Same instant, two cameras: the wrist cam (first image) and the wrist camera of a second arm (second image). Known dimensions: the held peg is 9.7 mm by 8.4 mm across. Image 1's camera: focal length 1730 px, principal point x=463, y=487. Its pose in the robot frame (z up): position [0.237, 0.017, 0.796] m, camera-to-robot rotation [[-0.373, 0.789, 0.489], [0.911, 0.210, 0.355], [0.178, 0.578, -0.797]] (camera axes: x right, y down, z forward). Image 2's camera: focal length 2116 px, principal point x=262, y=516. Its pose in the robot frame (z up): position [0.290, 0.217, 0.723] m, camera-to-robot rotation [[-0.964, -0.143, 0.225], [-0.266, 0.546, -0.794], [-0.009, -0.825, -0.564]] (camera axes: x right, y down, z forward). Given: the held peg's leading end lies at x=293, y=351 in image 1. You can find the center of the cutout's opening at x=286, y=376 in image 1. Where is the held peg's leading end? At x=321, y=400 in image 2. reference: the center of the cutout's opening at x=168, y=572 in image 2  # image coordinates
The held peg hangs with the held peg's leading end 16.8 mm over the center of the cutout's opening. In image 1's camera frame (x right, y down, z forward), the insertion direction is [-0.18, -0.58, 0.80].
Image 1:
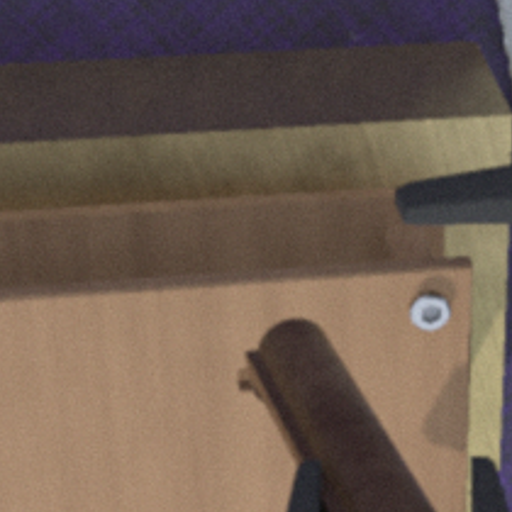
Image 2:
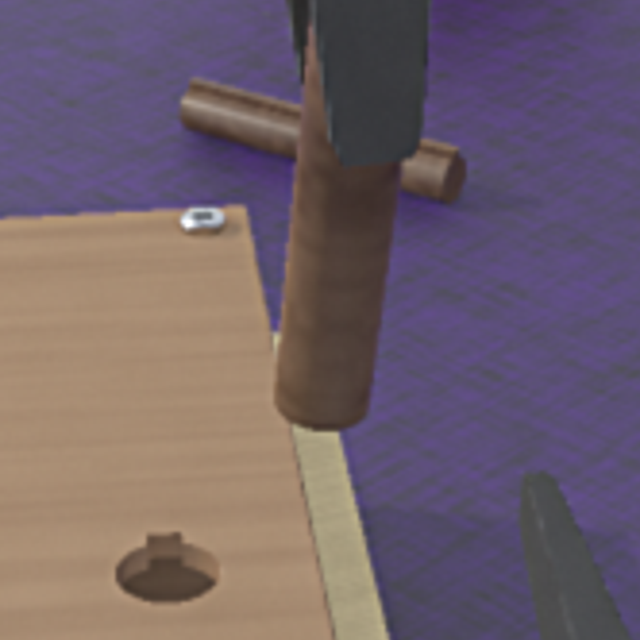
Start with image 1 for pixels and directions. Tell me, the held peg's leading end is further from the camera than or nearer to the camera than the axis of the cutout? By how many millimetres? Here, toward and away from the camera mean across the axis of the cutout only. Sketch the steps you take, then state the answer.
Image 1: leading end at x=293, y=351, cutout at x=286, y=376
Image 2: leading end at x=321, y=400, cutout at x=168, y=572
Let g be the gap along the axis, d the offset away from image 1's camera, and s the offset to the right in image 1
s ≈ 1.3 mm
In image 1 it looks -2.7 mm out along the axis: 0.53 g + 0.85 d = -2.7
In image 2 it looks 14.2 mm out along the axis: 0.81 g - 0.09 d - 0.58 s = 14.2
Solving: g = 16.9 mm, d = -13.7 mm
Answer: 13.7 mm nearer
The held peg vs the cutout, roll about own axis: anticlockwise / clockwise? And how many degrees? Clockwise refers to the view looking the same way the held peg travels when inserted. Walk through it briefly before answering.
Across its leading end, its midline runs from x=251, y=358 to x=334, y=344
Matched to the cutout, that would run from x=251, y=358 to x=334, y=345
So it's rolled about 1° anticlockwise
Answer: 1° anticlockwise
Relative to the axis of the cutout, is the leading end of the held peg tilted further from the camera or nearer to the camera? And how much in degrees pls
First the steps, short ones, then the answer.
Leading end at x=293, y=351
30 mm back along its center line: x=369, y=484
If it were straight, that would be at x=323, y=507
The difference has a component of 11.2 px nearer to the camera
At about 8.1 px/mm, that's 11.2 / 8.1 = 1.4 mm
Its tail end leans asin(1.4 / 30) = 3° that way, so its leading end points further from the camera
Answer: 3° further
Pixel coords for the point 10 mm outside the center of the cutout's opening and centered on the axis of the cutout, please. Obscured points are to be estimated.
x=294, y=420
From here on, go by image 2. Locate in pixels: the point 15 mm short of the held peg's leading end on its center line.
x=338, y=258
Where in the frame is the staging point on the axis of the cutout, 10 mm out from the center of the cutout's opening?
x=164, y=479
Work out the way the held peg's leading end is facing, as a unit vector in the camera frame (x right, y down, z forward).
[-0.07, 0.73, 0.68]
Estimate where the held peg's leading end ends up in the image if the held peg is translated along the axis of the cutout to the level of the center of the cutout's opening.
x=320, y=559
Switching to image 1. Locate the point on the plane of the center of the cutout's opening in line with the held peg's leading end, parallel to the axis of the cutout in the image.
x=279, y=279
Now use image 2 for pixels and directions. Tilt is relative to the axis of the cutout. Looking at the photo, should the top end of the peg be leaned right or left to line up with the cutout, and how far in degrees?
Left, 4°
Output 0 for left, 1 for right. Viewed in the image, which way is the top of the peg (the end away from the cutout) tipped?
1
